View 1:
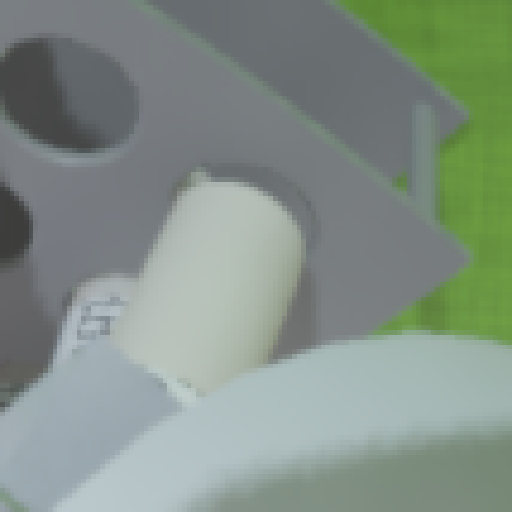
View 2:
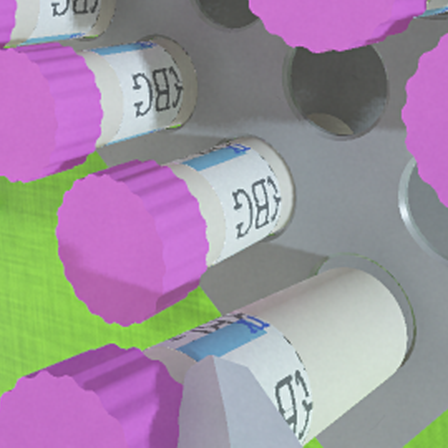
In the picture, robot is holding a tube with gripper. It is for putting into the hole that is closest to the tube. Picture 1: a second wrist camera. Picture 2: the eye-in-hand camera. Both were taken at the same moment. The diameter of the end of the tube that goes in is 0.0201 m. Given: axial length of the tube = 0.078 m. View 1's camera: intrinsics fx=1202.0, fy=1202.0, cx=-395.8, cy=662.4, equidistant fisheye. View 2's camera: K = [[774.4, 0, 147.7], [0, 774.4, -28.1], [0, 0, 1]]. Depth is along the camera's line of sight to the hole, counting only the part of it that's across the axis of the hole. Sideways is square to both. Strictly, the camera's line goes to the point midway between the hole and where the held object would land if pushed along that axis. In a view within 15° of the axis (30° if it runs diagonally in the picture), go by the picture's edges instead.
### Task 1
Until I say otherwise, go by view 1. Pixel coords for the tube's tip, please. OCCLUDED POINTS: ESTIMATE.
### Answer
[239, 235]
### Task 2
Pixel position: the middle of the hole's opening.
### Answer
[242, 224]
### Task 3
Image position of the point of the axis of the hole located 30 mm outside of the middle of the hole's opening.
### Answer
[212, 375]
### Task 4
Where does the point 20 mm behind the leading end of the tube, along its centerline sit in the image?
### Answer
[198, 327]
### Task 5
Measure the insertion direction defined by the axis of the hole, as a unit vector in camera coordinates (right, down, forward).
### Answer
[0.43, -0.85, 0.31]
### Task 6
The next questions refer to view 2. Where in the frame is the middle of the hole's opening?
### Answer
[357, 312]
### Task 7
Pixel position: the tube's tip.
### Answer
[354, 323]
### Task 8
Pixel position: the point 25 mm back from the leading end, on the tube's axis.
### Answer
[291, 361]
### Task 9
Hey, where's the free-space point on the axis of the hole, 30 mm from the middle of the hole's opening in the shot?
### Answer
[275, 380]
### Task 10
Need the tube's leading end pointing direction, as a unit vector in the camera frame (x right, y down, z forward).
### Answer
[0.61, 0.11, 0.78]
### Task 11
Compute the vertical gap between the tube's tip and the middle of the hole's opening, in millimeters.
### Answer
4
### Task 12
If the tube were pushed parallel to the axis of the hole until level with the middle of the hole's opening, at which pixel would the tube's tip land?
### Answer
[364, 315]
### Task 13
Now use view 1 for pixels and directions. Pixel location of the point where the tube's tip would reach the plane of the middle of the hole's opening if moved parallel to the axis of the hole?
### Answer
[242, 216]
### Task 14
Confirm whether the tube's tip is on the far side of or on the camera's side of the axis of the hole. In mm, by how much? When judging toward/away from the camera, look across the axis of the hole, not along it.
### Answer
1 mm to the camera's side
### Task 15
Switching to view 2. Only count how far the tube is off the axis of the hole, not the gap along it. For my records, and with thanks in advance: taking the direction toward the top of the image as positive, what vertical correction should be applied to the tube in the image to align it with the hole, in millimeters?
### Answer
+1 mm
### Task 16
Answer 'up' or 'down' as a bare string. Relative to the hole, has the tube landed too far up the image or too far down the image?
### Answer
down
